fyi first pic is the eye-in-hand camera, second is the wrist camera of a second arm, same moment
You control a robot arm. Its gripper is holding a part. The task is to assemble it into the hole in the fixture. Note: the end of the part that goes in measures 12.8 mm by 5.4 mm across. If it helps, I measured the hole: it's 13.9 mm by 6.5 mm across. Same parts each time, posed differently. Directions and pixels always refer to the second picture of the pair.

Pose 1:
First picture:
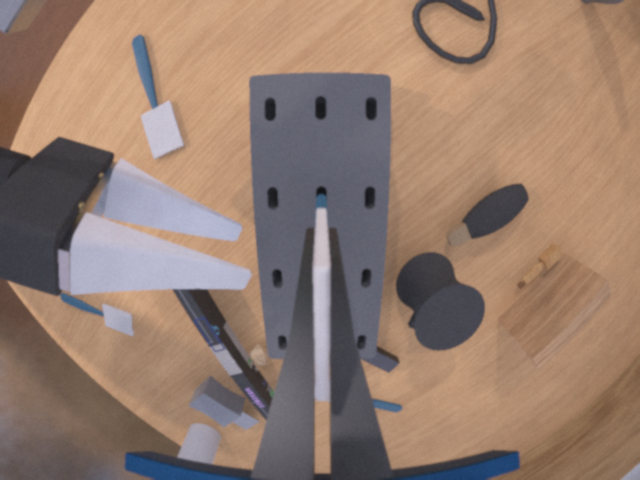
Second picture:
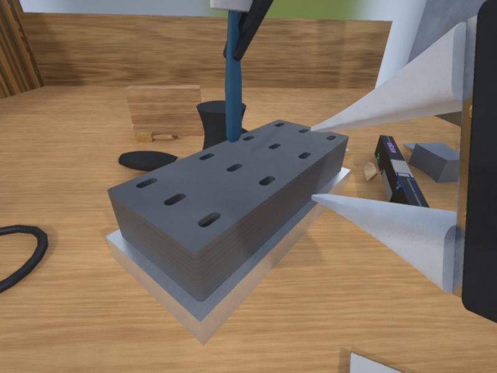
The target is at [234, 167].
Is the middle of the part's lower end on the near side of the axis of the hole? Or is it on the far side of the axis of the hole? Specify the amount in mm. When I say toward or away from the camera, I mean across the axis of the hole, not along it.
0.0 mm

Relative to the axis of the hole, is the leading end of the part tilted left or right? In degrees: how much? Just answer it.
0 degrees

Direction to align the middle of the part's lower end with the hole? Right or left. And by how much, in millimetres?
0.0 mm

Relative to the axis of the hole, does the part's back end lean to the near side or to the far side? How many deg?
0 degrees

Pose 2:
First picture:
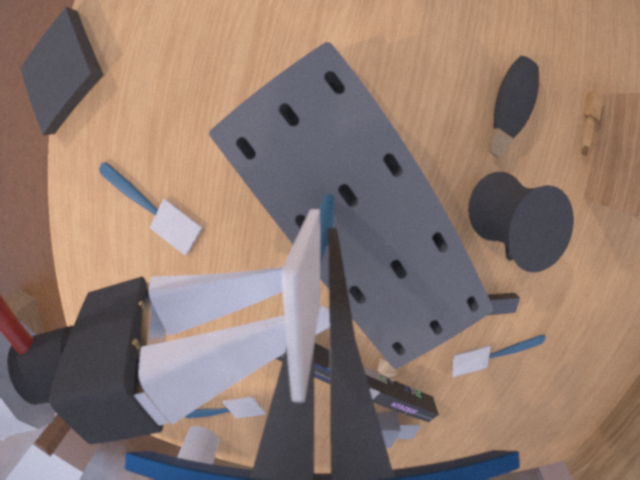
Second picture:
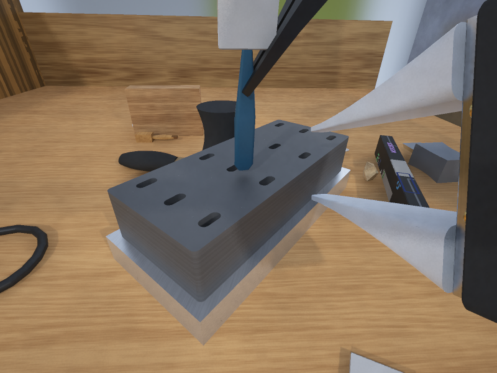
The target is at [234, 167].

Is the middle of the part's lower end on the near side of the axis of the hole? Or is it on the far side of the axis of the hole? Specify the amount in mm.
8.5 mm to the near side

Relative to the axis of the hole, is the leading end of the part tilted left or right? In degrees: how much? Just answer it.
1 degree left

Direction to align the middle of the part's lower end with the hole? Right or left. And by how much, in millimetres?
6.3 mm left

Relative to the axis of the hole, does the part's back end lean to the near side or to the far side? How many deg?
3 degrees to the near side

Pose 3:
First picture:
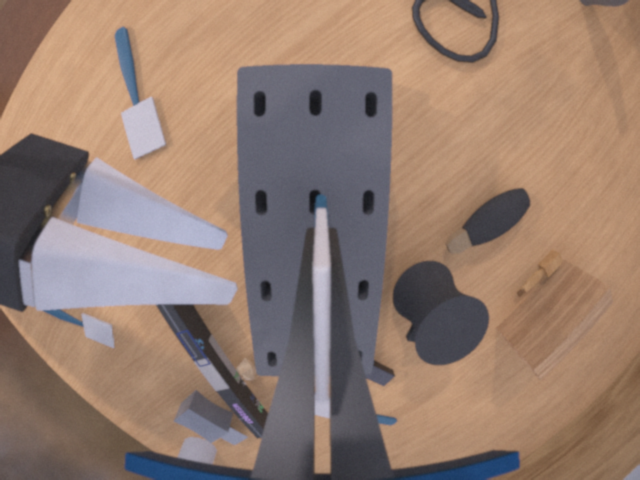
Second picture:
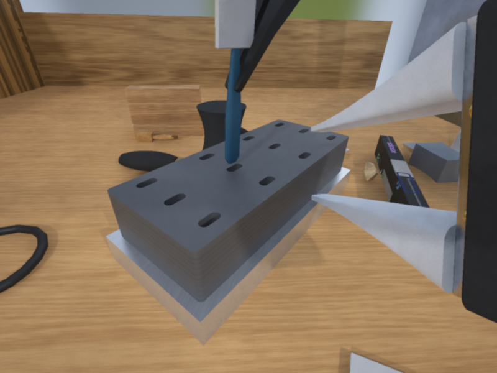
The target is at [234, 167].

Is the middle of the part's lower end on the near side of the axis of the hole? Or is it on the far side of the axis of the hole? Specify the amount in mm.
2.9 mm to the far side

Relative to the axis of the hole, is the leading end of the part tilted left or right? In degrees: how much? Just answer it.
2 degrees left

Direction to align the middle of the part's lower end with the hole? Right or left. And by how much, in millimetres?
1.8 mm right

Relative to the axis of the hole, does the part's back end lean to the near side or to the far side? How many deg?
1 degree to the near side
